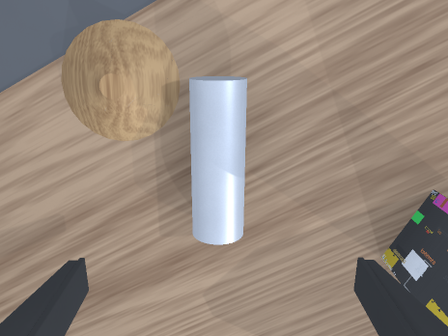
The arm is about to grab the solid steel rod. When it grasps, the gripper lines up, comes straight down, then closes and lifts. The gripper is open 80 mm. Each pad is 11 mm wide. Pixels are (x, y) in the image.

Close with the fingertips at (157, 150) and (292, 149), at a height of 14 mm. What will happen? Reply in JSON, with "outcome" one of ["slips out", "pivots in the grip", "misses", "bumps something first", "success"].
{"outcome": "success"}
